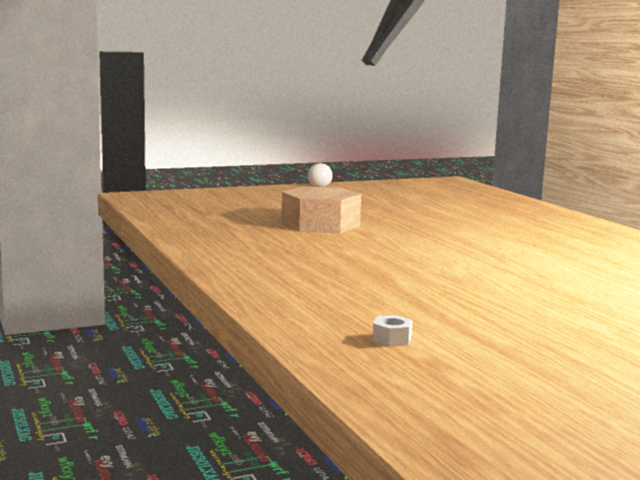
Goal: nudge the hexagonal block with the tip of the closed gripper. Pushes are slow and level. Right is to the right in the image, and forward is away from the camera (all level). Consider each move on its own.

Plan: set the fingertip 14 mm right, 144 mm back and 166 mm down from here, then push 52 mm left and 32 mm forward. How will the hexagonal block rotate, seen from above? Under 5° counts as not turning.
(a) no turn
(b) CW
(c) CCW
a

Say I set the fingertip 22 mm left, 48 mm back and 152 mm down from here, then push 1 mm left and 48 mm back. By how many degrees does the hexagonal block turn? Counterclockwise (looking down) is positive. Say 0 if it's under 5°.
-19

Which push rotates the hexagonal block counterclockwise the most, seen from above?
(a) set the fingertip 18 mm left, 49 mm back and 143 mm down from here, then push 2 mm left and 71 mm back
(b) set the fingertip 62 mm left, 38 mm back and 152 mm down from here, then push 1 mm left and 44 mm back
(b)

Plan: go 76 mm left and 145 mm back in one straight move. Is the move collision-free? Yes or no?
Yes

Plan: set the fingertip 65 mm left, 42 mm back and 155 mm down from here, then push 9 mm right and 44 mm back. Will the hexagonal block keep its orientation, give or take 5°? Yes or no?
Yes

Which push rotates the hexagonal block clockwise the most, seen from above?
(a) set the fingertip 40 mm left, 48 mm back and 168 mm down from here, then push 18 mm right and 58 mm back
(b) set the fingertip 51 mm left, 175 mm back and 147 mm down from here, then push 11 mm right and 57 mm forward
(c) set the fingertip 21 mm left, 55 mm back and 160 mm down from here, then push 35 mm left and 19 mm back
(a)

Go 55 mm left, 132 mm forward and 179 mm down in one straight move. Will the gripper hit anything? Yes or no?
Yes

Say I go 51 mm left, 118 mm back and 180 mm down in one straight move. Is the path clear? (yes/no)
no
